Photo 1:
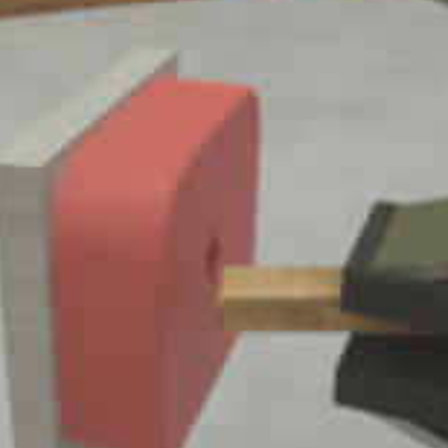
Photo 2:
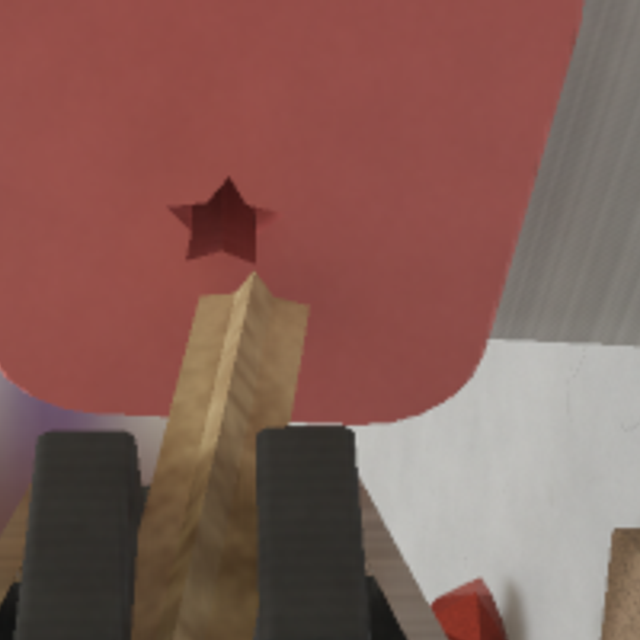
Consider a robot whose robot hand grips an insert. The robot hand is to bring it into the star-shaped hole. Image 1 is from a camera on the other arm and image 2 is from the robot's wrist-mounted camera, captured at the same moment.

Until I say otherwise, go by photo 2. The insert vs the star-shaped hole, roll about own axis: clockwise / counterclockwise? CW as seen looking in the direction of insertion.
Counterclockwise
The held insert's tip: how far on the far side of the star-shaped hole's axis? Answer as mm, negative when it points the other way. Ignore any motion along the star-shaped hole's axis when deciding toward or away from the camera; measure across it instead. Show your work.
Photo 2: tip at x=255, y=310, star-shaped hole at x=224, y=225
Photo 1: tip at x=222, y=300, star-shaped hole at x=212, y=259
Let g be the gap along the axis, d the offset away from photo 2's camera, and s the offset to the right in photo 2
s ≈ 2.5 mm
In photo 2 it looks 7.3 mm out along the axis: 0.64 g + 0.77 d - 0.01 s = 7.3
In photo 1 it looks 2.3 mm out along the axis: 0.97 g - 0.19 d + 0.12 s = 2.3
Solving: g = 3.4 mm, d = 6.7 mm
=> 6.7
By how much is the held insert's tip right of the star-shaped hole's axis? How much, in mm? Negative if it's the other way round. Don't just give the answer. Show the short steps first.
Tip at x=255, y=310, star-shaped hole at x=224, y=225
Gap along the axis ≈ 3.4 mm
Pushed straight in, it lands at x=254, y=283
Its miss has a component of 28.9 px right
Scale that way ≈ 11.6 px/mm
Offset = 28.9 / 11.6 = 2.5 mm
=> 2.5
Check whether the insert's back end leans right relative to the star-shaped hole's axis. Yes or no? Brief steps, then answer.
Tip at x=255, y=310
30 mm back along its center line: x=195, y=593
If it were straight, that would be at x=265, y=603
The difference has a component of 69.6 px left
At about 14.22 px/mm, that's 69.6 / 14.22 = 4.9 mm
Its back end leans asin(4.9 / 30) = 9° that way, so its tip points right
=> No
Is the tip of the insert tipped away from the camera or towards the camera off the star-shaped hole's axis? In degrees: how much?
Away, 1 degree
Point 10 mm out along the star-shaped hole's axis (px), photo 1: x=276, y=268
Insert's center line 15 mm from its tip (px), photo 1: x=322, y=300
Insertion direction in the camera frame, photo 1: [-0.95, -0.17, 0.25]
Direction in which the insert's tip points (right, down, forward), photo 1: [-0.94, -0.03, 0.34]
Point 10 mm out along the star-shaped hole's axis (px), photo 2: x=225, y=306
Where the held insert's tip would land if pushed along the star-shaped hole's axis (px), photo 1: x=200, y=296
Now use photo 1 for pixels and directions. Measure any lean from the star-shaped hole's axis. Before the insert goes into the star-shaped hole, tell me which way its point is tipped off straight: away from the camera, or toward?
Away
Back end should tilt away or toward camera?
away
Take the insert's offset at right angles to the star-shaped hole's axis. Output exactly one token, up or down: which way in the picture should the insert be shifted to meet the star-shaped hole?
up
